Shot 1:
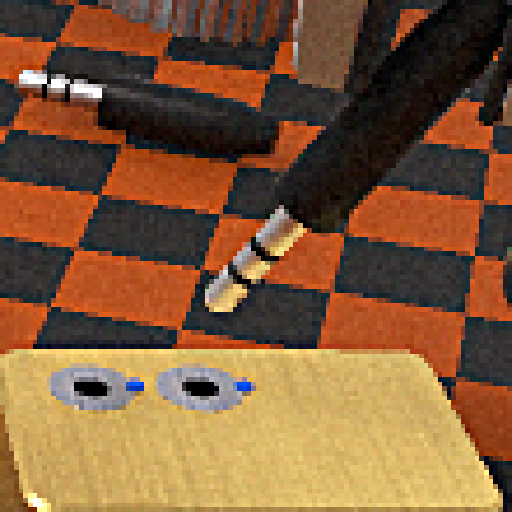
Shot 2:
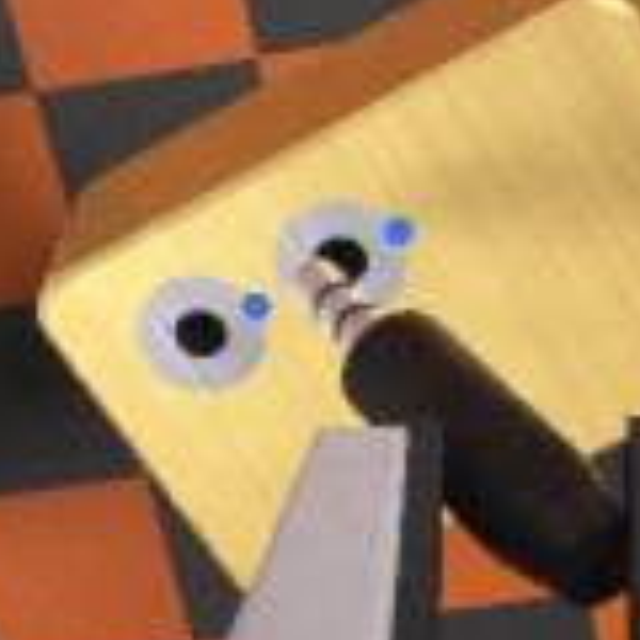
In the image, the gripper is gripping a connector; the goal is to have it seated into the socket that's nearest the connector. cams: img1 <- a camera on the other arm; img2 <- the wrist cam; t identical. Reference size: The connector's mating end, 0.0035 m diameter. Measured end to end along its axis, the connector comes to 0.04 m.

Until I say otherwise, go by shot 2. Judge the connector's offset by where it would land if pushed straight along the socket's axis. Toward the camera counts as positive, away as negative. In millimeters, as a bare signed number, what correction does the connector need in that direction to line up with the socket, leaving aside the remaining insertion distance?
-2.3
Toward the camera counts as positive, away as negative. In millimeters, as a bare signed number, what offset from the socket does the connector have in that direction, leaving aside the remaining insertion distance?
2.3
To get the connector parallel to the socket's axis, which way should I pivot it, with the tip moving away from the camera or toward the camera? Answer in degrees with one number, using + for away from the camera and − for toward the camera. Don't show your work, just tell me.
-7
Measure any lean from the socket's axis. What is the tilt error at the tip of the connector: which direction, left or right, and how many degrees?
Left, 27°
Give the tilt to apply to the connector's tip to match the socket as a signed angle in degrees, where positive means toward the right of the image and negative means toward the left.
+27°
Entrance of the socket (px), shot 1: (200, 388)
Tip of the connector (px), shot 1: (214, 303)
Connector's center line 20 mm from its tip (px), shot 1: (348, 159)
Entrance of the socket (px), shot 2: (341, 260)
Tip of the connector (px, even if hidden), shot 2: (311, 280)
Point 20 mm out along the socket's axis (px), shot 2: (319, 401)
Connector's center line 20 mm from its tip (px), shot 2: (440, 409)
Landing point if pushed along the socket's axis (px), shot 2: (321, 226)
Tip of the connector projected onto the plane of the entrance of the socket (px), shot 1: (196, 374)
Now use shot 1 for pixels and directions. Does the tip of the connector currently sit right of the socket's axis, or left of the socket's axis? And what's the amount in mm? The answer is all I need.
Left, 0.7 mm
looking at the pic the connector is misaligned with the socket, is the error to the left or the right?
to the left
